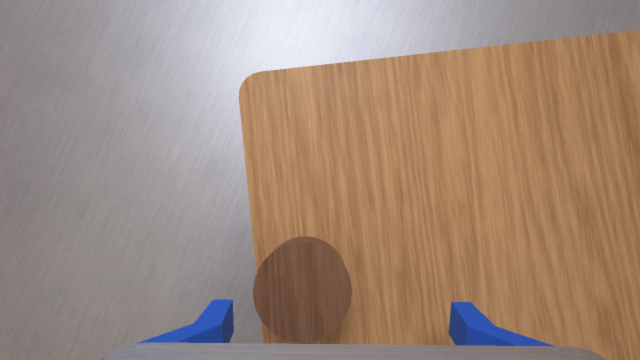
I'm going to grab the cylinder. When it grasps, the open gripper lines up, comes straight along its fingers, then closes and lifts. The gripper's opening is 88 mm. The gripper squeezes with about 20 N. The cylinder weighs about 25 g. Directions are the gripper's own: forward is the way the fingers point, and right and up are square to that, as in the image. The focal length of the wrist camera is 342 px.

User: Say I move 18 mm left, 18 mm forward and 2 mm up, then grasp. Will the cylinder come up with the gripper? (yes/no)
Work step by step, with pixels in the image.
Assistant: Open fingertips: (203, 288) and (395, 290)
Their height above the table: 23 mm
Way in: clear.
The fingers overlap it by 7 mm from their tips.
Width at the pads: 43 mm
Once gripped, the pads press on it head-on.
Weight: about 25 g
Center of mass: (303, 284)
The pads can hold that.
Answer: yes
